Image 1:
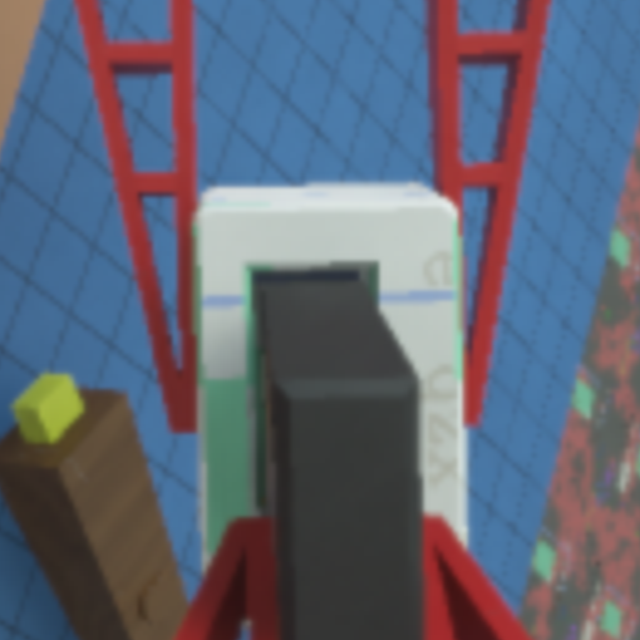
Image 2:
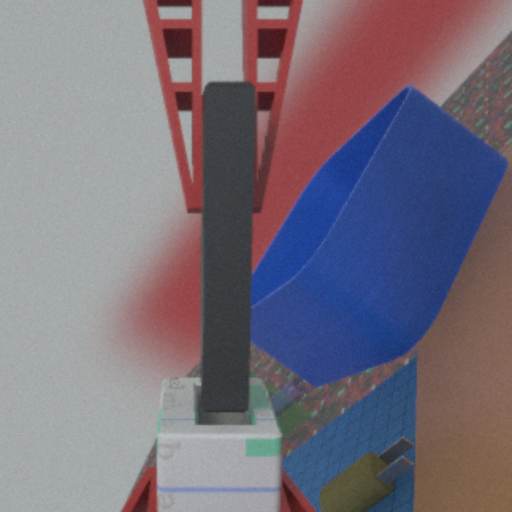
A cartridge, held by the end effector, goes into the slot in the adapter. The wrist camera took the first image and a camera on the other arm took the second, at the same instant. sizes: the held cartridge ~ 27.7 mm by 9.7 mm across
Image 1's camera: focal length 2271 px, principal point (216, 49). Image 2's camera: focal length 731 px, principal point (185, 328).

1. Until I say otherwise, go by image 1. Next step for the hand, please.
It's lined up and straight, so slide it straight in.
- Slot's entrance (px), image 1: (315, 423)
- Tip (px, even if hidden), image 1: (315, 426)
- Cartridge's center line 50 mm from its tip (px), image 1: (340, 536)
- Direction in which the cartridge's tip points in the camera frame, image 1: [0.01, 0.00, 1.00]
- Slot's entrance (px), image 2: (222, 401)
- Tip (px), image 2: (222, 394)
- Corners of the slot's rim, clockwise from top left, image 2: (196, 382), (242, 382), (253, 424), (198, 424)
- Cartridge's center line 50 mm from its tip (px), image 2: (225, 172)
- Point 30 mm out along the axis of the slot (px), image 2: (224, 272)
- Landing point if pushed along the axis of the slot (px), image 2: (222, 401)
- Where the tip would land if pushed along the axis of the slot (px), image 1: (315, 423)
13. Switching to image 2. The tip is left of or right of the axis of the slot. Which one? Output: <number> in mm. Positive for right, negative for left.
0.0
